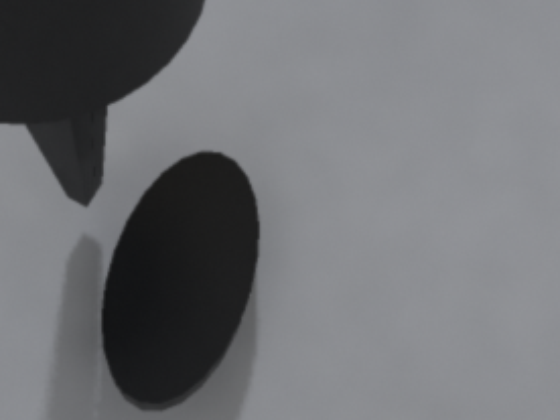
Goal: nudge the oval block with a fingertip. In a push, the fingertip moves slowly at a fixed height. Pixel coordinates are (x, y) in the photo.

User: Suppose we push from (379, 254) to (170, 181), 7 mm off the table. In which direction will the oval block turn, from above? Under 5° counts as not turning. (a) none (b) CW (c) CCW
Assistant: c
